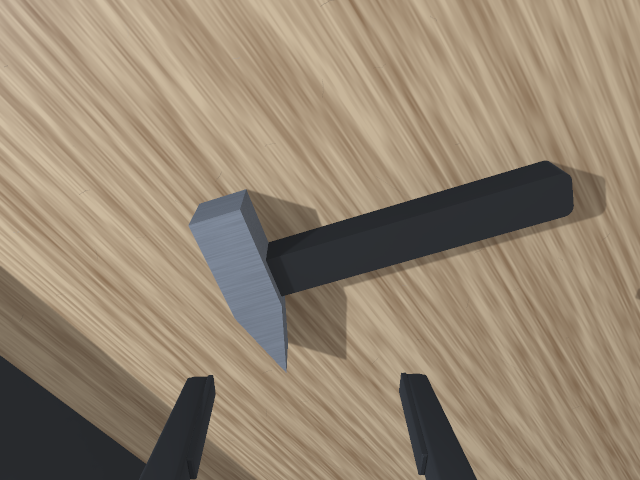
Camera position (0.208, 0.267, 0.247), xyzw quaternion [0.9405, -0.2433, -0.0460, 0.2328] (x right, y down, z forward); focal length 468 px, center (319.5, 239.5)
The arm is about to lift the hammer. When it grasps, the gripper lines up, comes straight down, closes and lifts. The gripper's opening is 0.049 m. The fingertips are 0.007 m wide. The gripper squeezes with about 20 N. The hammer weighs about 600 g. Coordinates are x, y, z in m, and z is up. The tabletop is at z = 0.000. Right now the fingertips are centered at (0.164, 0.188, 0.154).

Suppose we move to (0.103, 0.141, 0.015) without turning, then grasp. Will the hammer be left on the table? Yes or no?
No

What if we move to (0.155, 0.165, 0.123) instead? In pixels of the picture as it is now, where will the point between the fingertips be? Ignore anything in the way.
(316, 369)

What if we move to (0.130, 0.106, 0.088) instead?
(330, 419)
